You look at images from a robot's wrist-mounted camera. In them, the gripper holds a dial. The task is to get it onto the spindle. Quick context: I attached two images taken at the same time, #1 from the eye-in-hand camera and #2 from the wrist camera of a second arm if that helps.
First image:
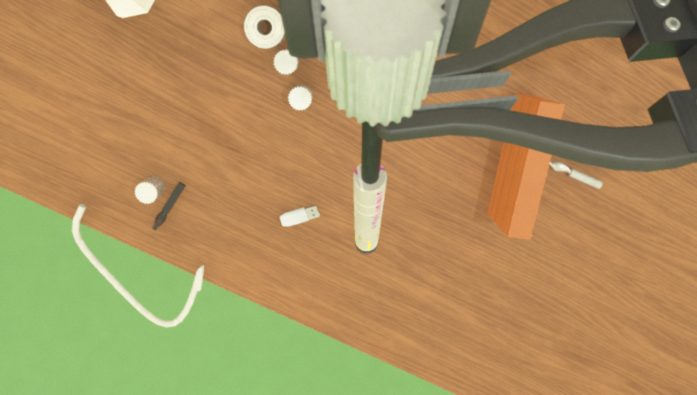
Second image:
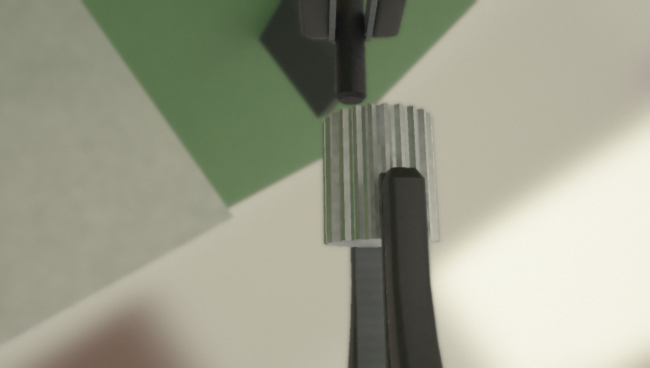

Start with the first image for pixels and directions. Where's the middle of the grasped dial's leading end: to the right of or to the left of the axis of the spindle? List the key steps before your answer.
Leading end at [378, 80], spindle at [376, 71]
Gap along the axis ≈ 4.2 mm
Pushed straight on, it lands at [377, 91]
Its miss has a component of 2.8 px to the right
Scale that way ≈ 4.54 px/mm
Offset = 2.8 / 4.54 = 0.6 mm
Final answer: right

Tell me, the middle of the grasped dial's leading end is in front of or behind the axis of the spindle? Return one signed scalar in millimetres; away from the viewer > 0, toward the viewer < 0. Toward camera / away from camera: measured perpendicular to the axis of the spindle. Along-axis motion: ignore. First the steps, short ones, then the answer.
The first image: leading end at [378, 80], spindle at [376, 71]
The second image: leading end at [377, 122], spindle at [351, 101]
Let g be the gap along the axis, d the offset away from the first image's camera, and s the offset to the right in the first image
s ≈ 0.6 mm
In the first image it looks -1.9 mm out along the axis: 0.53 g + 0.85 d = -1.9
In the second image it looks 4.2 mm out along the axis: 0.93 g - 0.1 d - 0.34 s = 4.2
Solving: g = 4.2 mm, d = -4.9 mm
Final answer: -4.9

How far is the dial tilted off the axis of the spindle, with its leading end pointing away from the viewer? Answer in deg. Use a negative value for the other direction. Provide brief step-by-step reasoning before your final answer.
Leading end at [378, 80]
20 mm back along its center line: [382, 20]
If it were straight, that would be at [382, 20]
The difference has a component of 0.0 px toward the viewer
At about 4.81 px/mm, that's 0.0 / 4.81 = 0.0 mm
Its rear end leans asin(0.0 / 20) = 0° that way
Final answer: 0

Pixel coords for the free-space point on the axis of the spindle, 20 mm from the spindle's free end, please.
[379, 12]

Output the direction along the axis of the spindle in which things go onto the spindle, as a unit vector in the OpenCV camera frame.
[0.02, 0.32, 0.95]

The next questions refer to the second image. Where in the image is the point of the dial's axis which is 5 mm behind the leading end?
[377, 147]

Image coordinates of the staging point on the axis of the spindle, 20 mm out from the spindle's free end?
[353, 202]

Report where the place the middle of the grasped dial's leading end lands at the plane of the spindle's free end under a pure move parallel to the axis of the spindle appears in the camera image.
[376, 101]
